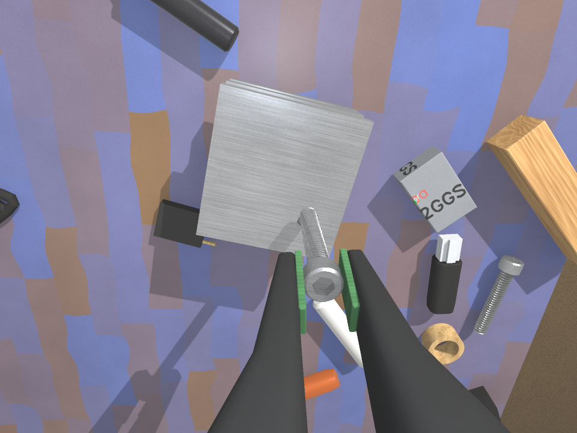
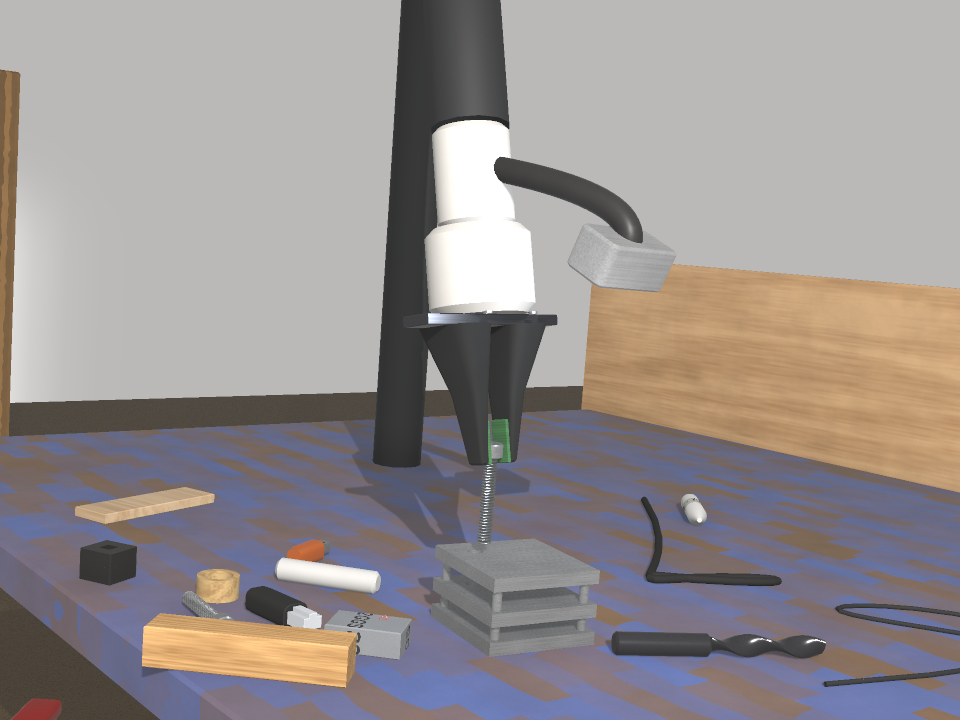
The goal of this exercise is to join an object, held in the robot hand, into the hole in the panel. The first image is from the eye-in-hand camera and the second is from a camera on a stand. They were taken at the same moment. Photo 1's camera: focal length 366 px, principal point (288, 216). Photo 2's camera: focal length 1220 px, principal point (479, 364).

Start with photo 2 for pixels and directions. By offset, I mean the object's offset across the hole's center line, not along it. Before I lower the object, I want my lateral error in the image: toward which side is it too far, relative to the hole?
The right.
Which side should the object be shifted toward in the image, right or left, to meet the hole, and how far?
Left, 4.4 mm
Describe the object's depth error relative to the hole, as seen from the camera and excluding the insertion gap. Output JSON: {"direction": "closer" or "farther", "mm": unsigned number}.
{"direction": "closer", "mm": 5.2}
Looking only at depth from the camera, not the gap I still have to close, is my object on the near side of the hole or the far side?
It's on the near side.
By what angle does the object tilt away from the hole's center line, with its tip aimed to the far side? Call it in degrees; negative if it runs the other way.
1
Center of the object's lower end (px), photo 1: (308, 214)
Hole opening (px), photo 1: (306, 222)
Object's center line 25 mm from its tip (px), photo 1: (313, 240)
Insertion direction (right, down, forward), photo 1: [-0.03, -0.41, 0.91]
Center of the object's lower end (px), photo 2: (484, 542)
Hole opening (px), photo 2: (475, 551)
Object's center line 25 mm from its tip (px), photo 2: (487, 498)
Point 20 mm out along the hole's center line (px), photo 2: (477, 516)
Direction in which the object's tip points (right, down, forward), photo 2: [-0.08, 0.99, 0.12]
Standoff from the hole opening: 6.7 mm
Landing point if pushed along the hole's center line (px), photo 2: (483, 554)
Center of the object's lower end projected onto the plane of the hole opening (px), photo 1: (307, 209)
